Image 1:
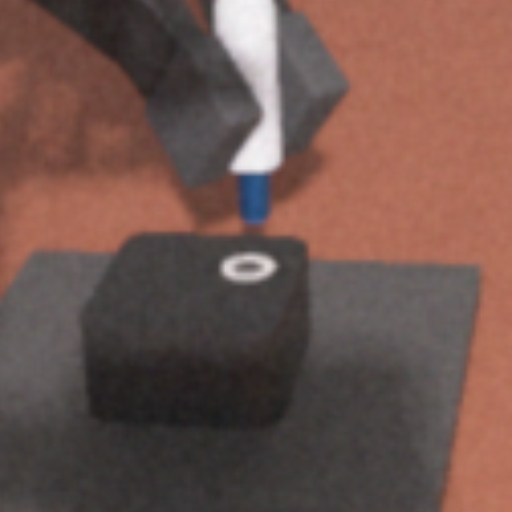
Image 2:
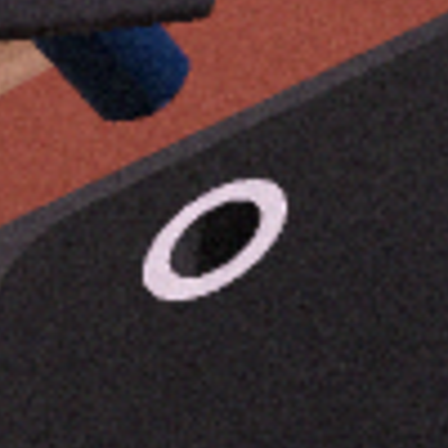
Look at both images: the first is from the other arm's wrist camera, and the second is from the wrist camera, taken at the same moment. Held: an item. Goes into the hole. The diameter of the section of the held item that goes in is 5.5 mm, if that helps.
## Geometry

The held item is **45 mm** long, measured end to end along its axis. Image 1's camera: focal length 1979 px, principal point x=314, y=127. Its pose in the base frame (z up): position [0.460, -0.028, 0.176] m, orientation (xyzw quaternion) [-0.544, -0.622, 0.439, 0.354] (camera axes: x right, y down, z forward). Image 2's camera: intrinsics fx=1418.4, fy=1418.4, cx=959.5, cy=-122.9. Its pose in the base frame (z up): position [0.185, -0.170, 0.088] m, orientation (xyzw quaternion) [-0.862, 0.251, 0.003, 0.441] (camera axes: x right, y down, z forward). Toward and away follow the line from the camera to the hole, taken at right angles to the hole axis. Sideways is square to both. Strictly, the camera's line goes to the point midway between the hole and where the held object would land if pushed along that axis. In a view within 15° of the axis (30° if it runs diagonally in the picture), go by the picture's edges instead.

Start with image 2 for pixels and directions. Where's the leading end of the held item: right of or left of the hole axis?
Right
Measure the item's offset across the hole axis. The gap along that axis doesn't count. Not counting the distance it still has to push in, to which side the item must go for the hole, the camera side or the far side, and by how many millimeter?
To the camera side, 1.4 mm.
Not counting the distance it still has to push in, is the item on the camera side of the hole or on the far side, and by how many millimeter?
On the far side, 1.4 mm.
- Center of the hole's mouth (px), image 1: x=248, y=267
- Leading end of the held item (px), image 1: x=255, y=219
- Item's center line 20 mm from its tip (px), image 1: x=249, y=110
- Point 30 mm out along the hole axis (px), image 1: x=239, y=106
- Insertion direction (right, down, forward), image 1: [0.04, 0.93, 0.37]
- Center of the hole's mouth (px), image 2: x=215, y=238
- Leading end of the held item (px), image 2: x=151, y=95
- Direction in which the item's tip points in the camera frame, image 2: [0.23, 0.76, 0.61]
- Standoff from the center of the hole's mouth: 10.0 mm
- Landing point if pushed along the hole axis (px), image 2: x=243, y=200
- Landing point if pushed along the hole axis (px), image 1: x=258, y=272
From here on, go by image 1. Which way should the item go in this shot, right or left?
It should go left.
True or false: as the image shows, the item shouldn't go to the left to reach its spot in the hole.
False
